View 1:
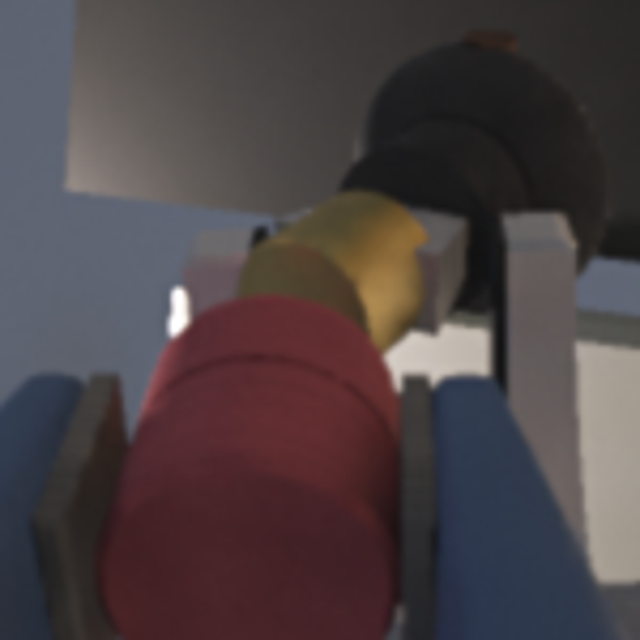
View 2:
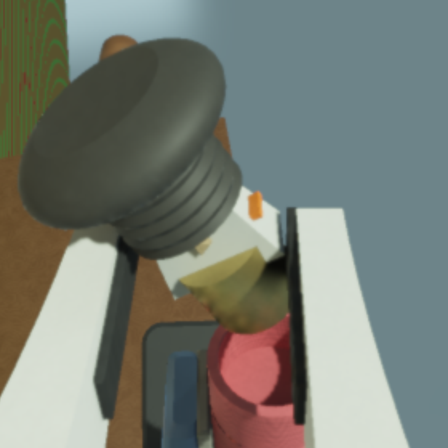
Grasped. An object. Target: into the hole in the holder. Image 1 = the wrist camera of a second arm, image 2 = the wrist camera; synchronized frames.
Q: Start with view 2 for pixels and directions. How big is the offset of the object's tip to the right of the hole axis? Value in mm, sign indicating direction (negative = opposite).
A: -1.8
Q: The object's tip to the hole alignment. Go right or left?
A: right
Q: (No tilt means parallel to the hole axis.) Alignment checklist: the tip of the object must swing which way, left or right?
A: left
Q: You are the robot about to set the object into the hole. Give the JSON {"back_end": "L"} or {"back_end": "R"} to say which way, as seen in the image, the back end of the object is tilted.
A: {"back_end": "L"}
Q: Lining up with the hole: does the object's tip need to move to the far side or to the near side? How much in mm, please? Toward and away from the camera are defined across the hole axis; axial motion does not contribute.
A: near side, 2.5 mm
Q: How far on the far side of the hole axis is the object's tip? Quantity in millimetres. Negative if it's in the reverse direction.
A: 2.5
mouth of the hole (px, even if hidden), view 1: (274, 409)
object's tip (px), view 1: (302, 317)
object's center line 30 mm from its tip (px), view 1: (455, 202)
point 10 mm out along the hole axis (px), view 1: (283, 353)
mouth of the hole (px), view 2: (271, 356)
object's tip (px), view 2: (259, 293)
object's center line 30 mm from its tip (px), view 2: (142, 155)
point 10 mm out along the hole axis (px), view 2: (272, 315)
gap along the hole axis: 11.7 mm
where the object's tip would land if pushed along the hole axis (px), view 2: (260, 342)
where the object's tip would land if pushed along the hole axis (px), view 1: (294, 380)
